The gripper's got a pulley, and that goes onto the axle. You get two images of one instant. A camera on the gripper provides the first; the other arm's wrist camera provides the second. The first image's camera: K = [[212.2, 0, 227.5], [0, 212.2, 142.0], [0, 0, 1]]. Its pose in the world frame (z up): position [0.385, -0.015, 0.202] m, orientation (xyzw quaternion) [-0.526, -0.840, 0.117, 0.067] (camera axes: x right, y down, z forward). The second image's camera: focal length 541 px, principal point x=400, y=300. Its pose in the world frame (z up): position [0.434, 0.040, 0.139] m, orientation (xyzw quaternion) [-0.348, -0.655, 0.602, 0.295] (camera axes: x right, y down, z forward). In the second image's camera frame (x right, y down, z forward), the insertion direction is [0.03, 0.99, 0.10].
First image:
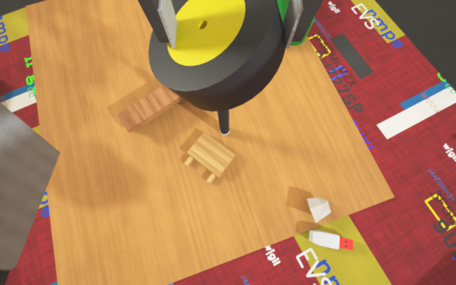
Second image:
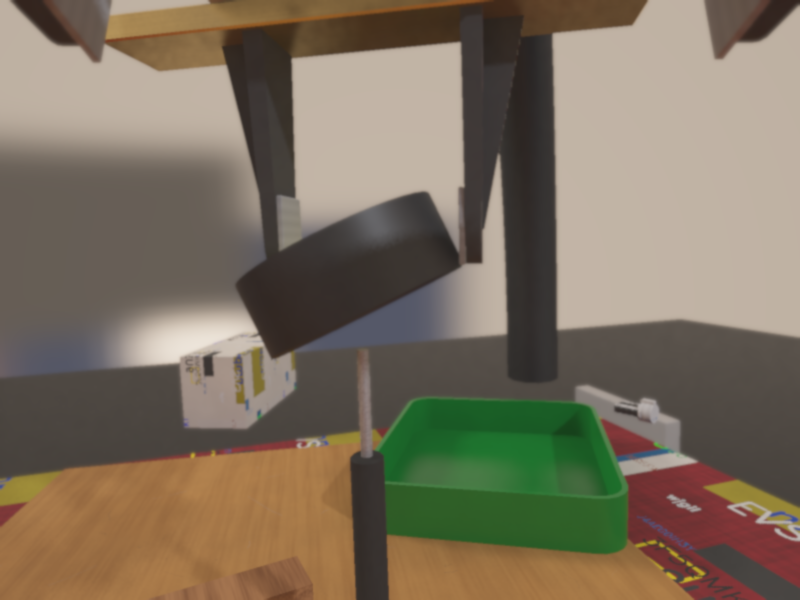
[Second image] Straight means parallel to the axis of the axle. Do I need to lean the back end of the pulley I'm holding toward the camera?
Yes.
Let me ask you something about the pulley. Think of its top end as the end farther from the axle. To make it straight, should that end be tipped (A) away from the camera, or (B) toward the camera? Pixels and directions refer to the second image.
B
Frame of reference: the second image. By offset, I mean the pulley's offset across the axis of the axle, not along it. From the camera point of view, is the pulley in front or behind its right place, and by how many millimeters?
In front, 7.3 mm
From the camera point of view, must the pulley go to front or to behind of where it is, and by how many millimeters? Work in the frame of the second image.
To behind, 7.3 mm
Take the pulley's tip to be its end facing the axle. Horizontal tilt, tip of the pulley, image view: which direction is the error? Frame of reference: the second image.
Right
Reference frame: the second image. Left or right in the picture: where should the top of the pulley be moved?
Right
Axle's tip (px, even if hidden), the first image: x=219, y=59
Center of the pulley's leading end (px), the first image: x=226, y=56
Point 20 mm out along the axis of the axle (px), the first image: x=216, y=27
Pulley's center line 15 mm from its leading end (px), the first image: x=209, y=33
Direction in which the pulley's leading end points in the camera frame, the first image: [0.43, 0.24, 0.87]
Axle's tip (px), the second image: x=362, y=349
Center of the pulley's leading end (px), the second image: x=369, y=312
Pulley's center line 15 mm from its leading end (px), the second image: x=342, y=257
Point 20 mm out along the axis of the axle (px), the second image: x=359, y=273
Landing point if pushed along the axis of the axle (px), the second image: x=371, y=354
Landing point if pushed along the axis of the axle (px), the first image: x=226, y=71
